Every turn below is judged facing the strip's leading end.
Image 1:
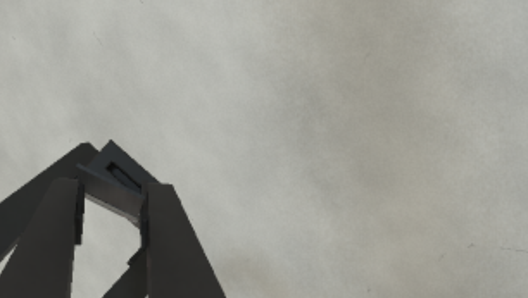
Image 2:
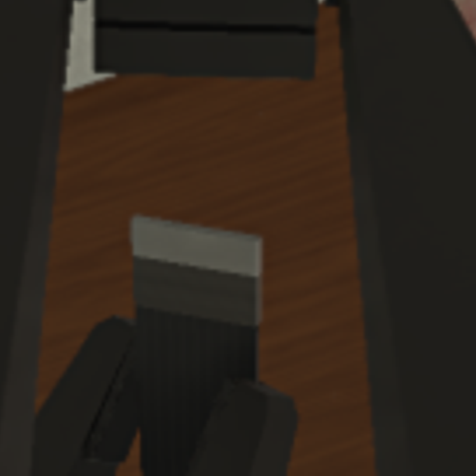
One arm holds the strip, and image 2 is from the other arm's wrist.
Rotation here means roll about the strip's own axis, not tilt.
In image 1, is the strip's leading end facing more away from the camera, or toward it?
Away

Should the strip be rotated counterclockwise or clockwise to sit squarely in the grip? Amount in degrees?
Clockwise, 24°

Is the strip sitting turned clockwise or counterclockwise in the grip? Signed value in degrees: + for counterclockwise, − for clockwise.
+24
